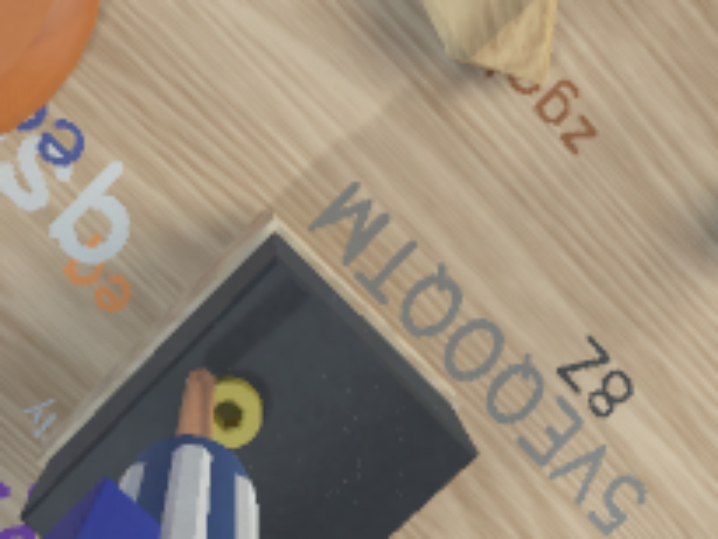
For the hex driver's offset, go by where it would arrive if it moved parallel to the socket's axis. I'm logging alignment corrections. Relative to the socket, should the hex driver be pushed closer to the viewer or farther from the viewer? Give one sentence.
It should be pushed farther from the viewer.
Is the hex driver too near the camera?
Yes
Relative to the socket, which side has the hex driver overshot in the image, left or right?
Left
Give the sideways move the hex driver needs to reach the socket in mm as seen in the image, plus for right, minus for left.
+6 mm
